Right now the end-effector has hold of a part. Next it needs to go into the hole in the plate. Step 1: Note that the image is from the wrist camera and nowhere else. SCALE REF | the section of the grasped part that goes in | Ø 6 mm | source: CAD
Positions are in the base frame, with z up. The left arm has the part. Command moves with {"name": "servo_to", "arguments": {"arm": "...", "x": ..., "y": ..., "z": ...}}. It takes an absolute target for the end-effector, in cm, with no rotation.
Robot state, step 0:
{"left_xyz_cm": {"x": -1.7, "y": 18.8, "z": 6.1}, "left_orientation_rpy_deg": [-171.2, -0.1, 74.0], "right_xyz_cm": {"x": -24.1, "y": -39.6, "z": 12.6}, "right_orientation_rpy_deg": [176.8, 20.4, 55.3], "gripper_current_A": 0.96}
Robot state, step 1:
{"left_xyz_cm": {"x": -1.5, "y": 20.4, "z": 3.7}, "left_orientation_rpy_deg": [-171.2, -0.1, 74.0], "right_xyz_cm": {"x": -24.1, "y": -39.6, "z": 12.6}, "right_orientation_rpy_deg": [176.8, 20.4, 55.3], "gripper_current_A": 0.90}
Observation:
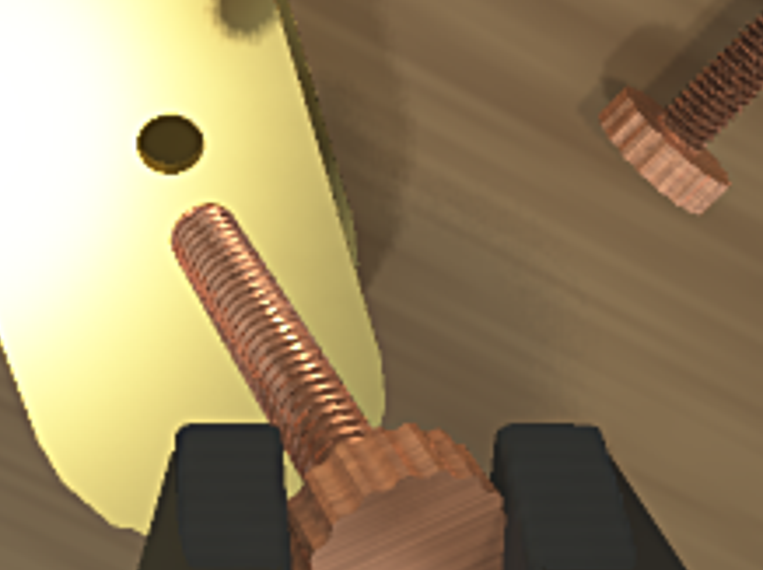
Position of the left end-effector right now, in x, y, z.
{"x": -1.5, "y": 20.4, "z": 3.7}

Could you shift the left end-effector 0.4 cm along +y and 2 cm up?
{"name": "servo_to", "arguments": {"arm": "left", "x": -1.5, "y": 20.8, "z": 5.7}}
